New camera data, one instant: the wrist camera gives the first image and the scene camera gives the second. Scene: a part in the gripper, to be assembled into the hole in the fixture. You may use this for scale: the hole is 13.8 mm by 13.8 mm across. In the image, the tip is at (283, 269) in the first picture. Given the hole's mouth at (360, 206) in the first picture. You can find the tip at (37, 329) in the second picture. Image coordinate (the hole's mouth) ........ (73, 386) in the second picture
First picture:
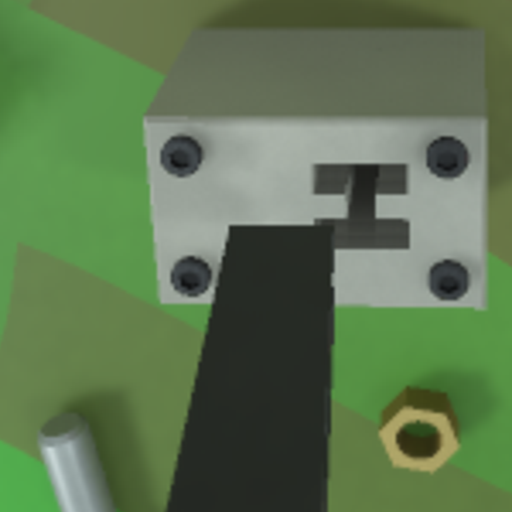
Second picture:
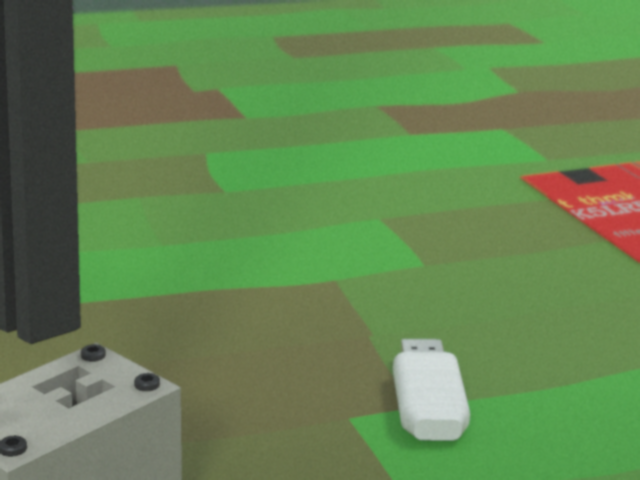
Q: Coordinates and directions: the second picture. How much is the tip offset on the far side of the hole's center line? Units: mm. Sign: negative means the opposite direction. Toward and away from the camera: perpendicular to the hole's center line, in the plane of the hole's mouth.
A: -5.1
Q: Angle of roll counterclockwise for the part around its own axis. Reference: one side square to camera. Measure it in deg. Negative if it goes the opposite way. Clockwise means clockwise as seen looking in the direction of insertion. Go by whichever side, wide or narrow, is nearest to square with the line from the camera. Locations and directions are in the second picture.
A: 35
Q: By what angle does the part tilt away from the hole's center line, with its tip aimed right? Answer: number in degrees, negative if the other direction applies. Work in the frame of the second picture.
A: -1
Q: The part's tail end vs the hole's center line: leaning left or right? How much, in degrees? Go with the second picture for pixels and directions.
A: 1 deg right
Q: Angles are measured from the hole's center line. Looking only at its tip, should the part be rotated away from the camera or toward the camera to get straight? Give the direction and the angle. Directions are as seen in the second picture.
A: Away from the camera, 6°
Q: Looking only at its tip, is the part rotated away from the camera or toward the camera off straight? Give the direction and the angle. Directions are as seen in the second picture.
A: Toward the camera, 6°
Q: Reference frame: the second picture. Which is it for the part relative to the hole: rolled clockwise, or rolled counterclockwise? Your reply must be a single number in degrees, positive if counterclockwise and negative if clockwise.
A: -2
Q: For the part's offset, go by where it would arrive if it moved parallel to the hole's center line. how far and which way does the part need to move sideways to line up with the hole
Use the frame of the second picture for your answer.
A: 7.3 mm right
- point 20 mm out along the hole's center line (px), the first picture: (348, 278)
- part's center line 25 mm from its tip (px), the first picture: (270, 367)
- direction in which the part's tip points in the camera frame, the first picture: [0.00, -0.26, 0.97]
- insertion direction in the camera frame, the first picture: [0.08, -0.33, 0.94]
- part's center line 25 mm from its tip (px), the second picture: (34, 223)
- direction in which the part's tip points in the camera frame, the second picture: [-0.03, 0.95, 0.31]
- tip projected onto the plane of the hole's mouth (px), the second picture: (42, 400)
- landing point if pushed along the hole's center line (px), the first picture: (299, 204)
